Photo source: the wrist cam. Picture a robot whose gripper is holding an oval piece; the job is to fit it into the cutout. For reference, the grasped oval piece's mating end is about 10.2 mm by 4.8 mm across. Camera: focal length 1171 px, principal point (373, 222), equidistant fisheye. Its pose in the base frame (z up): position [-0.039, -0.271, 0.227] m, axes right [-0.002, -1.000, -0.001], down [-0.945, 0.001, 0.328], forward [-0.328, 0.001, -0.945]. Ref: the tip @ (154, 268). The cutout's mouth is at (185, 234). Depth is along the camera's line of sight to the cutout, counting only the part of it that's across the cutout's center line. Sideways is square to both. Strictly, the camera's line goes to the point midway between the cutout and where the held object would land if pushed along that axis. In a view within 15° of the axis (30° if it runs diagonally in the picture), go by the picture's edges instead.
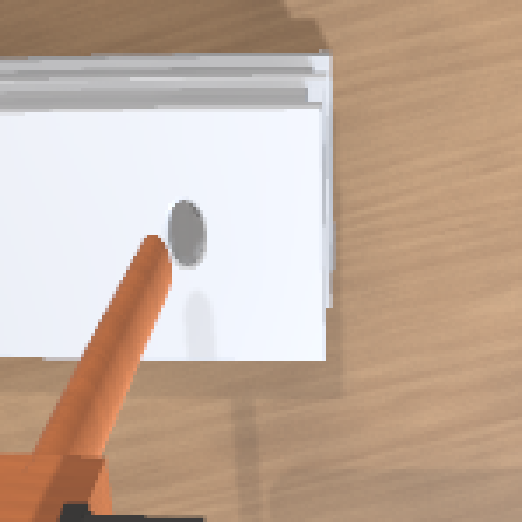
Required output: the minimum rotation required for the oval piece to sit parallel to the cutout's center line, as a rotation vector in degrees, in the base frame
[0, 0, 0]
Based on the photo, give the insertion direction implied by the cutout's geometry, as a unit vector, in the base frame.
[0.00, 0.00, -1.00]
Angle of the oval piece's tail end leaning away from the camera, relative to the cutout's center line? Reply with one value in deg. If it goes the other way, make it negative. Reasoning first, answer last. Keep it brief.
If it were straight, the oval piece would be seen about 24° from end-on
It's seen about 24° from end-on
Its tail end leans 24 - 24 = 0°
So: 0
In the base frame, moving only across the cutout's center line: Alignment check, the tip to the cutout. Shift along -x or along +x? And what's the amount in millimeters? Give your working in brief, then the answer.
Move right ≈ 2.0 mm, along [-0.45, -0.89, 0.00]
Move farther from the camera ≈ 6.3 mm, along [-0.89, 0.45, 0.00]
x: 2.0 × -0.45 + 6.3 × -0.89 = -6.5 mm
So: 6.5 mm -x
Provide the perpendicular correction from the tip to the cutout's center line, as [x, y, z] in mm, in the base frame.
[-6.6, 1.0, 0.0]
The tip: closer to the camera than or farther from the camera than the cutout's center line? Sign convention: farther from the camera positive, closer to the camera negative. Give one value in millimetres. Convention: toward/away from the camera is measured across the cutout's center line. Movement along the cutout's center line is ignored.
-6.3
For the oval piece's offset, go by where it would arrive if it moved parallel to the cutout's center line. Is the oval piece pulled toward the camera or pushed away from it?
pulled
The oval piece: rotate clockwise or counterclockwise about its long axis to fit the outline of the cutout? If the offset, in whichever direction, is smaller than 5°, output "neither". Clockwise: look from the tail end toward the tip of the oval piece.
neither
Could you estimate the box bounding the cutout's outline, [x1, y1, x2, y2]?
[166, 201, 204, 266]
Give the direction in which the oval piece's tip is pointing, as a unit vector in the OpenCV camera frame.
[0.00, -0.33, 0.94]
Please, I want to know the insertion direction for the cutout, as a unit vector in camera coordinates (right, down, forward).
[0.00, -0.33, 0.94]
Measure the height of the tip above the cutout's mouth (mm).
32.3
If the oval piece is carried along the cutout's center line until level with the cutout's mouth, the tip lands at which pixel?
(189, 196)
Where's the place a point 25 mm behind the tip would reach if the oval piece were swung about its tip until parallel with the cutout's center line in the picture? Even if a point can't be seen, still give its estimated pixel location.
(118, 346)
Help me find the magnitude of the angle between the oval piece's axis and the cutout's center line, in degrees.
0
